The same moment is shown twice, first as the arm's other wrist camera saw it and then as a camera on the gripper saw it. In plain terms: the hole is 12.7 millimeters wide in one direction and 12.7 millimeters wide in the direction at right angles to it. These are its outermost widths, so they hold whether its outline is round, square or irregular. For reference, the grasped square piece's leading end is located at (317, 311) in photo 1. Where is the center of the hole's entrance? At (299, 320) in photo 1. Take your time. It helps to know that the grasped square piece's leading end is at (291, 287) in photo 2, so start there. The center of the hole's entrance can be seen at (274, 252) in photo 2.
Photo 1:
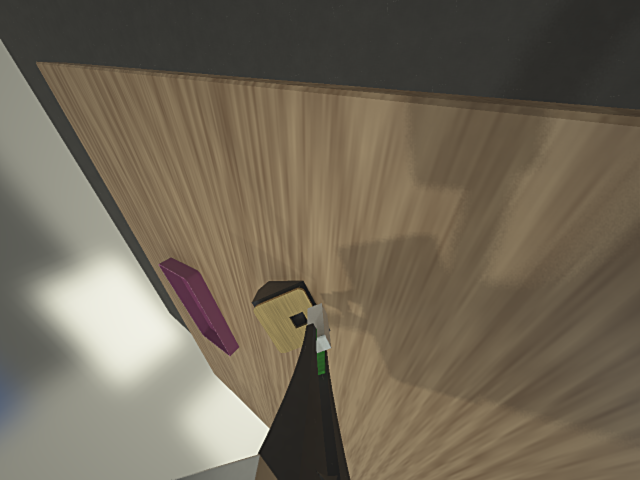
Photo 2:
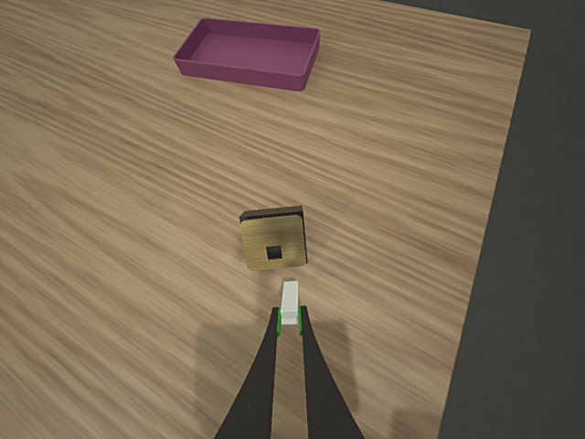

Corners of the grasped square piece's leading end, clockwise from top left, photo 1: (307, 308), (321, 302), (327, 314), (313, 319)
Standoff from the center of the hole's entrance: 1.81 cm
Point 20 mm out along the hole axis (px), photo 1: (296, 336)
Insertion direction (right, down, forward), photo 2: [-0.01, -0.29, 0.96]

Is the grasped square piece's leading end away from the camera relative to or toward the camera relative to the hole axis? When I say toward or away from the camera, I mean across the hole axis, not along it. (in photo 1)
Toward

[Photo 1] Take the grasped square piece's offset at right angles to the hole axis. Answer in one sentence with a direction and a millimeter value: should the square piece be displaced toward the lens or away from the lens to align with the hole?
It should be displaced 22.4 mm away from the lens.
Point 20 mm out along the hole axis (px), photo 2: (272, 264)
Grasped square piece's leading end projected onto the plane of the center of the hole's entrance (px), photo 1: (317, 298)
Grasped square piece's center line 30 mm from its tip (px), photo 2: (289, 314)
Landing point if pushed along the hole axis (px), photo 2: (291, 275)

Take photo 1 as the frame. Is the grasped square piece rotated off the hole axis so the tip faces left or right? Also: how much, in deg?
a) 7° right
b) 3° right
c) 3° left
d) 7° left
c

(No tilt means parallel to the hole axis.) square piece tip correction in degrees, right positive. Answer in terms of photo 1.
3
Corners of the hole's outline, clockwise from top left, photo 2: (265, 246), (280, 245), (282, 258), (267, 260)

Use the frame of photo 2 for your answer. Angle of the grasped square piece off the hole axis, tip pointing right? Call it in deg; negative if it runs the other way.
2

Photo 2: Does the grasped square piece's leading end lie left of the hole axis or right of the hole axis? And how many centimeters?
Right, 1.65 cm
